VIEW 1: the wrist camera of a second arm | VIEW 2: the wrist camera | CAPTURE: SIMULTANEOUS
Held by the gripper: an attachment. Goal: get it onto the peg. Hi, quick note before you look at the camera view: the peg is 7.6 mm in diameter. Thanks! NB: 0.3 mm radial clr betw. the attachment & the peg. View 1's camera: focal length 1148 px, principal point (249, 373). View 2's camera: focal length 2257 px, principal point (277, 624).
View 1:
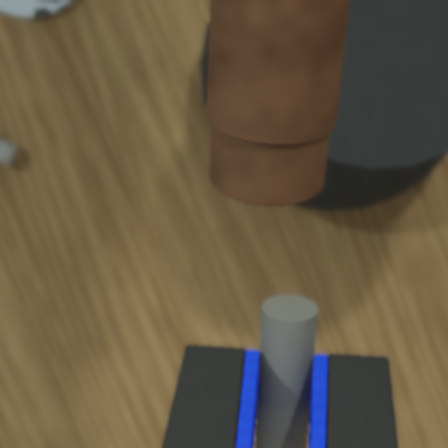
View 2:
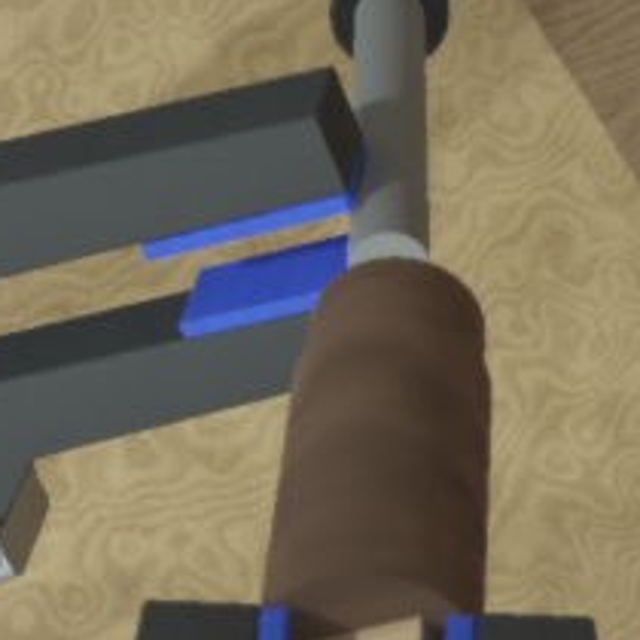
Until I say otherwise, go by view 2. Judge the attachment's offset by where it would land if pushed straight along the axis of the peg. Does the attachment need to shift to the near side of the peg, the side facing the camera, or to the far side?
far

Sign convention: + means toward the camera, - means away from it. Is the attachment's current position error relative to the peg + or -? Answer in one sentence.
The error is +.

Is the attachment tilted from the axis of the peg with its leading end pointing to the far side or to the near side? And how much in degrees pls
Near side, 3°

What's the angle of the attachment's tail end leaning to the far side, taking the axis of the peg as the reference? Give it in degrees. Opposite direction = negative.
3

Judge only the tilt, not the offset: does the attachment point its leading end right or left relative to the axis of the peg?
Right

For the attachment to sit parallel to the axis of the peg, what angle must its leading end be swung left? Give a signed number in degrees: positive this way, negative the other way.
3

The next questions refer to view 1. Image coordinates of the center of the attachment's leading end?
(266, 179)

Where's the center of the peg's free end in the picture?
(289, 307)

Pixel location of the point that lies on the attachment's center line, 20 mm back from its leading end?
(277, 26)

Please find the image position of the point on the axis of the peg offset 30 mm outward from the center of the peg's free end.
(303, 90)

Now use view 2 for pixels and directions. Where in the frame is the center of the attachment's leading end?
(397, 329)

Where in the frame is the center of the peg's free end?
(388, 268)

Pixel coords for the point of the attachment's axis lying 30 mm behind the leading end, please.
(376, 564)

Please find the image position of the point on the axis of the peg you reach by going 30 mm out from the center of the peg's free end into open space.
(388, 462)

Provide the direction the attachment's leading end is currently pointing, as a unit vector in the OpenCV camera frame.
[0.09, -0.68, 0.73]

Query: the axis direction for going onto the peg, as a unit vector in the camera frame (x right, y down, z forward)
[0.04, -0.64, 0.77]

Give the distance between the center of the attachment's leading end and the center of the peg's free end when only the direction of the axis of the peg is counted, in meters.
0.0173 m

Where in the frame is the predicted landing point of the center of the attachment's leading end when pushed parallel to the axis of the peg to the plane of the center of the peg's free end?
(397, 224)

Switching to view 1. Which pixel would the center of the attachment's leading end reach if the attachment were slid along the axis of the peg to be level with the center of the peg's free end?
(260, 298)

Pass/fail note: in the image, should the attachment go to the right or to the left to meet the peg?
To the right

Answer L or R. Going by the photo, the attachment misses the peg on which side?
L
